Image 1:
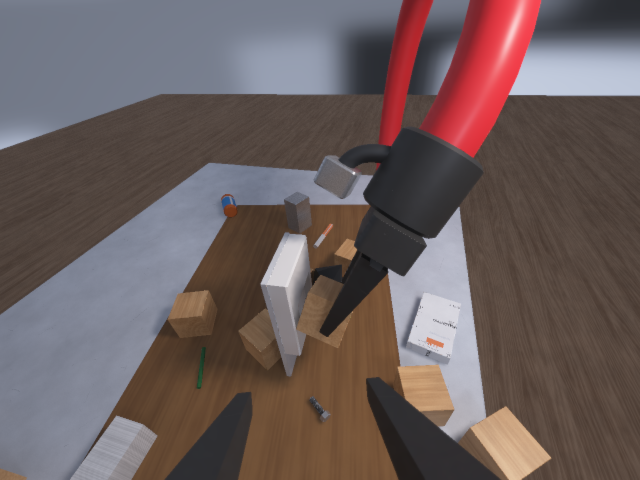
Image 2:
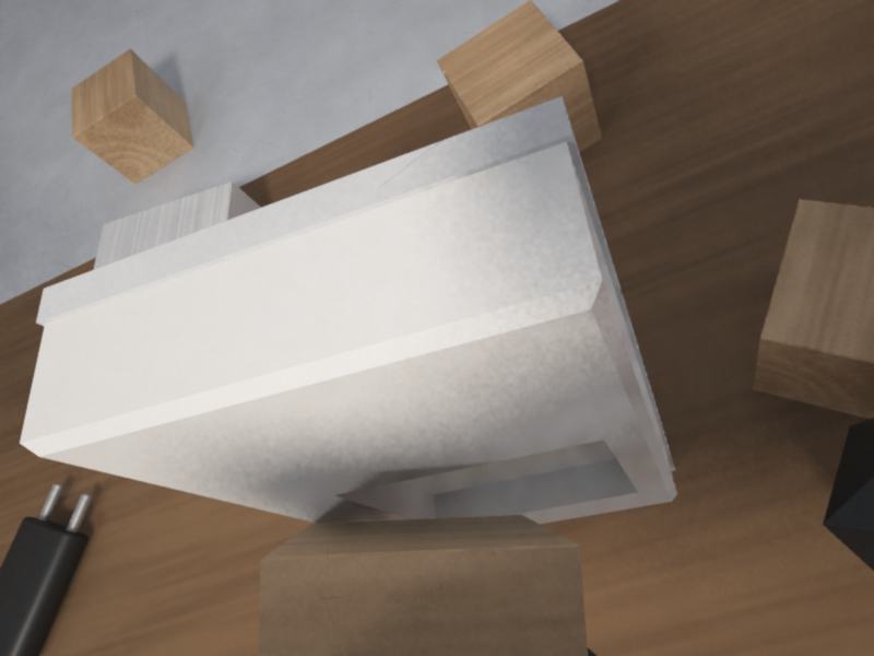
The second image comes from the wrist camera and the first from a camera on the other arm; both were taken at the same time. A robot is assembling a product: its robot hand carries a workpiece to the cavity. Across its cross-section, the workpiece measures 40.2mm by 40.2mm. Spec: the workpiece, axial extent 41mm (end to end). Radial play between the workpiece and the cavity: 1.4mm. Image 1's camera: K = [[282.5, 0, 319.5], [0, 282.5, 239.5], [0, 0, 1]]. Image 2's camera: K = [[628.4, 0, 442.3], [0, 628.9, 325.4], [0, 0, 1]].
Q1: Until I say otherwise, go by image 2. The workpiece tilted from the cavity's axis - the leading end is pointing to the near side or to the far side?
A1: Near side
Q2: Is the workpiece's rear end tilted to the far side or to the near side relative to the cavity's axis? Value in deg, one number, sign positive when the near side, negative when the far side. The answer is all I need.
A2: -16
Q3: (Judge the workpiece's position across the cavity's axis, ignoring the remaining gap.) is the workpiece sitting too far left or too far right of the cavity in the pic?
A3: too far left
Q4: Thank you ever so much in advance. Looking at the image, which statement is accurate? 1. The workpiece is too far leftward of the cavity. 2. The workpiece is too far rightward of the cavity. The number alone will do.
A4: 1
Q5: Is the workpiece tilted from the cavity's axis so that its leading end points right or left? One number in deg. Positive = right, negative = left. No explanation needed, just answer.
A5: 4
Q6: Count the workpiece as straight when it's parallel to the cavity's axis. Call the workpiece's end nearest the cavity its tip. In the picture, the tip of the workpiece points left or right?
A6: right
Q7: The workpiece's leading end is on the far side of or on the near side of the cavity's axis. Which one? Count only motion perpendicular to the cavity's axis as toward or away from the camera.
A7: Near side
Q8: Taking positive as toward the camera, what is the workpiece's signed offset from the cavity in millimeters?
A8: +11 mm
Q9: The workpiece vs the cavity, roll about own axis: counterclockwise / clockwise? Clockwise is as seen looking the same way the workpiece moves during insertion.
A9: Clockwise
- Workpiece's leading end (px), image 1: (308, 300)
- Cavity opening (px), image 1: (305, 301)
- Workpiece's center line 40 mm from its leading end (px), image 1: (348, 317)
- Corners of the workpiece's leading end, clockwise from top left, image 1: (320, 274), (309, 308), (295, 329), (308, 291)
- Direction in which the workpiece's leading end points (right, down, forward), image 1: [-0.92, -0.36, 0.16]
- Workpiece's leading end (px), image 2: (419, 531)
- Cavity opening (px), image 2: (502, 493)
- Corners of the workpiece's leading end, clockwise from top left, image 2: (260, 557), (310, 523), (523, 514), (579, 543)
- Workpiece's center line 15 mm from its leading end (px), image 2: (422, 634)
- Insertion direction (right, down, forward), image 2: [-0.10, -0.88, 0.46]
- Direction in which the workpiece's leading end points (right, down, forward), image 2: [-0.03, -0.98, 0.20]
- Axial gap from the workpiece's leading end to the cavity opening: 7 mm
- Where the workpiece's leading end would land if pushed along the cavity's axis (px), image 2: (416, 489)
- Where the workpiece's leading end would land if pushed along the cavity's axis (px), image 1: (301, 299)
